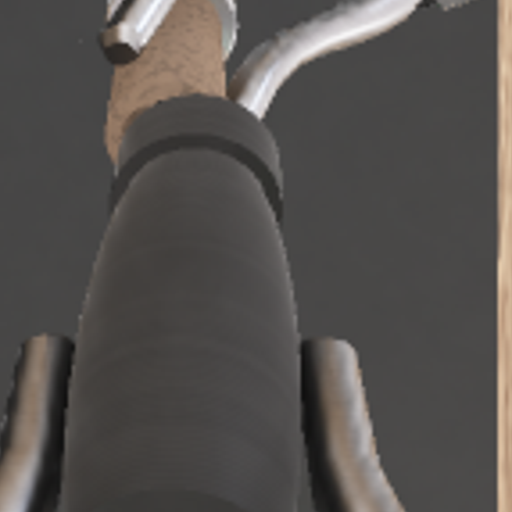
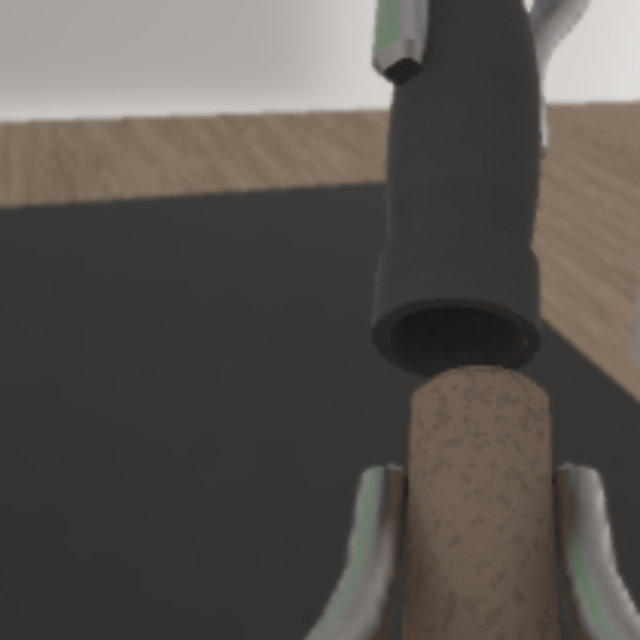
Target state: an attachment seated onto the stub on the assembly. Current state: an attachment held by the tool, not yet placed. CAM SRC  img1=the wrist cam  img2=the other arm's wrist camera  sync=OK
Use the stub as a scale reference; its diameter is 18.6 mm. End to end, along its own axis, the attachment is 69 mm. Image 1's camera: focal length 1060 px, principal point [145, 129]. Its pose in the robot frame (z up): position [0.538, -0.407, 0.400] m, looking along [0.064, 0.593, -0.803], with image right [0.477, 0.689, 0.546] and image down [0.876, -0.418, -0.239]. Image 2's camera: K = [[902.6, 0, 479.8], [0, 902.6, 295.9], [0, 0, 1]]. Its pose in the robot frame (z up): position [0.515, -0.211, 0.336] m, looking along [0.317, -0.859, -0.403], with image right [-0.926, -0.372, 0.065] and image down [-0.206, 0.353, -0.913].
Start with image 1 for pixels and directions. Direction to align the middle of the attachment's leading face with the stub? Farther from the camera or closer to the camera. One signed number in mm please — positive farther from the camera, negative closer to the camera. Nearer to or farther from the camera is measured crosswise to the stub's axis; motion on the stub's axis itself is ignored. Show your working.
Image 1: leading end at [198, 165], stub at [166, 144]
Image 2: leading end at [456, 343], stub at [480, 389]
Let g be the gap along the axis, d the offset away from image 1's camera, and s the offset to the right in image 1
s ≈ 4.6 mm
In image 1 it looks 2.9 mm out along the axis: 0.48 g + 0.87 d - 0.03 s = 2.9
In image 2 it looks 6.4 mm out along the axis: 0.91 g - 0.28 d + 0.32 s = 6.4
Solving: g = 5.5 mm, d = 0.4 mm
Answer: -0.4
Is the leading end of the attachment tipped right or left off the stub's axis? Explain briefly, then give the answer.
Leading end at [198, 165]
50 mm back along its center line: [184, 409]
If it were straight, that would be at [201, 409]
The difference has a component of 17.5 px left
At about 9.75 px/mm, that's 17.5 / 9.75 = 1.8 mm
Its tail end leans asin(1.8 / 50) = 2° that way, so its leading end points right
Answer: right
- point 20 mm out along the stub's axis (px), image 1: [164, 217]
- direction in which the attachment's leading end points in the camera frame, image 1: [0.07, -0.47, 0.88]
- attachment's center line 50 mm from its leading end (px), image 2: [467, 82]
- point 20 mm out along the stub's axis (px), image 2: [480, 266]
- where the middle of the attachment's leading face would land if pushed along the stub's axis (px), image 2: [455, 379]
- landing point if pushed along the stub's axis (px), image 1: [197, 146]
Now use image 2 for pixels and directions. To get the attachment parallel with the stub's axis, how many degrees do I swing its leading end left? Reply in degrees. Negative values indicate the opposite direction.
-1
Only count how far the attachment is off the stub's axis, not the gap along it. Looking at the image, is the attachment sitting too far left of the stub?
Yes
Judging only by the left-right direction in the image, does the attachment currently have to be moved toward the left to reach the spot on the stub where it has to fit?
No
